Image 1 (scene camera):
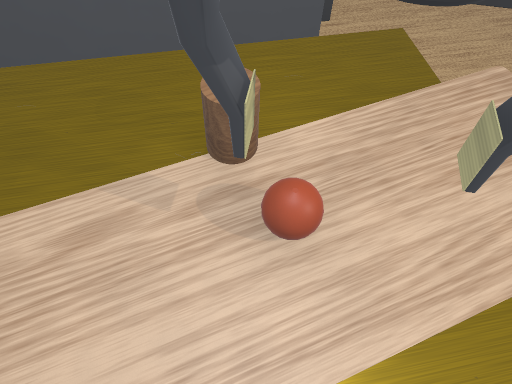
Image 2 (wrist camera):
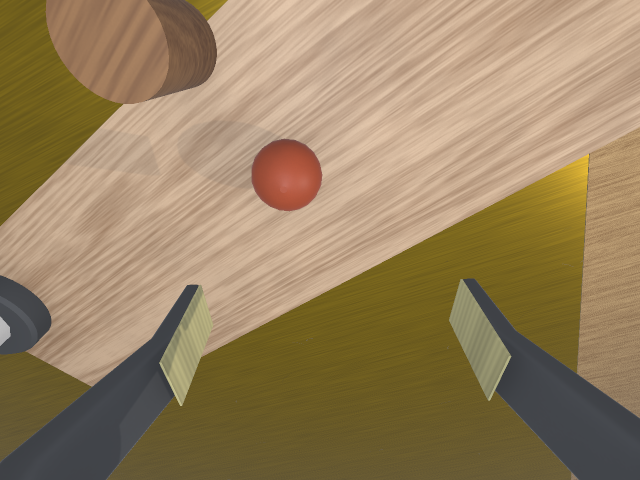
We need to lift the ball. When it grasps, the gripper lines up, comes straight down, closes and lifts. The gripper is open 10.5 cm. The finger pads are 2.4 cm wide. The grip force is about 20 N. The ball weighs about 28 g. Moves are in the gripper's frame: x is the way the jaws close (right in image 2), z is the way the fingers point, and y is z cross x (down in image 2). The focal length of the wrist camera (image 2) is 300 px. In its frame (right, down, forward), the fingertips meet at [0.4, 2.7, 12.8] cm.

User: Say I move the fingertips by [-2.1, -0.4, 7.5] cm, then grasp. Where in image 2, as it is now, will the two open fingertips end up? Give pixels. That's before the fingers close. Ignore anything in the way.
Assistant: [210, 217] and [376, 213]

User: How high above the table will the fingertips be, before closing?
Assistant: 3.8 cm

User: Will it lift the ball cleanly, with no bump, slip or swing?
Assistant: No.

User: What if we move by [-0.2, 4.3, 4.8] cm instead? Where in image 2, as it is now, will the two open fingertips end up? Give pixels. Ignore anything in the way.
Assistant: [243, 301] and [408, 298]

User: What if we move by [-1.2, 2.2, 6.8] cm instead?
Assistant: [229, 257] and [388, 253]
